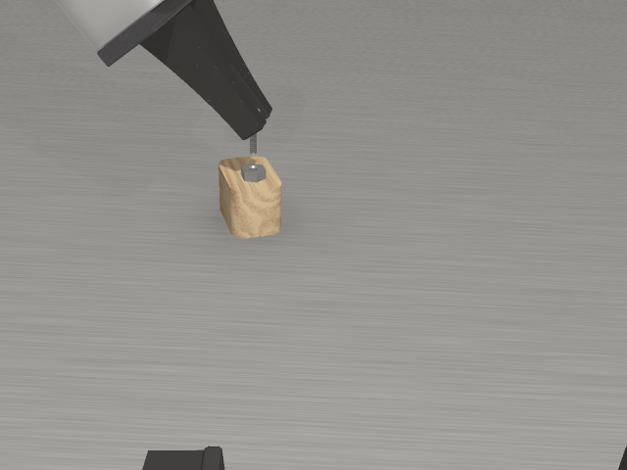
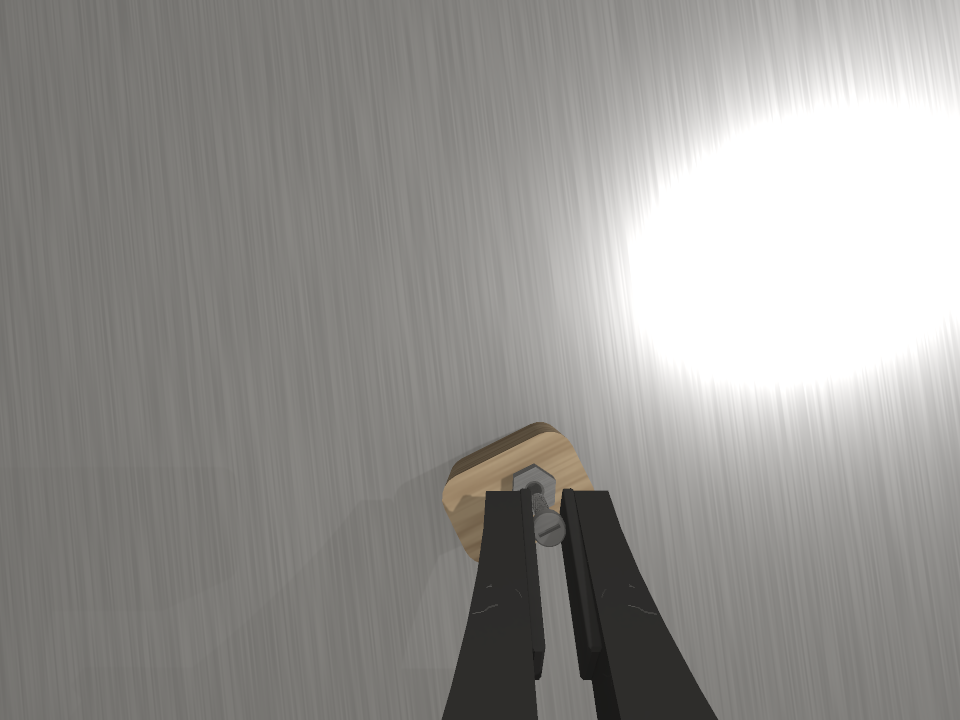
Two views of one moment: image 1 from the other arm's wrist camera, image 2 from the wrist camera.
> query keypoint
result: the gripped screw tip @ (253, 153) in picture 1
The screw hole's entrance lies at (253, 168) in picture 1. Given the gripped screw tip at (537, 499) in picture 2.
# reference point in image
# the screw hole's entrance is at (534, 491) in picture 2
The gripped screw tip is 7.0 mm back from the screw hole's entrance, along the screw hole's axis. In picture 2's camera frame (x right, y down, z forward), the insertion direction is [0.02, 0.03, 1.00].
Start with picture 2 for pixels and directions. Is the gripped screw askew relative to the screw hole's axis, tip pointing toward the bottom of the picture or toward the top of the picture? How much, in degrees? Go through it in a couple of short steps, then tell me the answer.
Tip at (537, 499)
10 mm back along its center line: (543, 514)
If it were straight, that would be at (543, 514)
The difference has a component of 0.1 px toward the bottom of the picture
At about 5.43 px/mm, that's 0.1 / 5.43 = 0.0 mm
Its back end leans asin(0.0 / 10) = 0° that way
Answer: 0 degrees

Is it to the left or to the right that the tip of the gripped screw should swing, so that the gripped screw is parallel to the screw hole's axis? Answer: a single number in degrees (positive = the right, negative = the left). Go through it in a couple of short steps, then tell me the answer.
Tip at (537, 499)
10 mm back along its center line: (543, 514)
If it were straight, that would be at (543, 514)
The difference has a component of 0.0 px to the right
At about 5.39 px/mm, that's 0.0 / 5.39 = 0.0 mm
Its back end leans asin(0.0 / 10) = 0° that way
Answer: 0

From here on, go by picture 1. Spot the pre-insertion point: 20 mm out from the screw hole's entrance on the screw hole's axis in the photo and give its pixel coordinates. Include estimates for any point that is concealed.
(253, 123)

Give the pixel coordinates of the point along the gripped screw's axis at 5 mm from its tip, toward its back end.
(253, 141)

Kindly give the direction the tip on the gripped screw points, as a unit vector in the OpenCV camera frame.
[-0.03, 0.86, 0.51]

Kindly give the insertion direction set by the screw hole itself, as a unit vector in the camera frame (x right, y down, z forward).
[-0.03, 0.86, 0.51]

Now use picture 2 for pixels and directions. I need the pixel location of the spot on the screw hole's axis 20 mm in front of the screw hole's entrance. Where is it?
(545, 519)

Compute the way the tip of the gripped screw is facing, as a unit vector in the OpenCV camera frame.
[0.02, 0.03, 1.00]

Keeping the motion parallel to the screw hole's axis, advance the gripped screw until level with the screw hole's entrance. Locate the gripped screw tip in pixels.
(534, 491)

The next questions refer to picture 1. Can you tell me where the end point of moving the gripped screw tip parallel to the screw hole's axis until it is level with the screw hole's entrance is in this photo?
(253, 168)
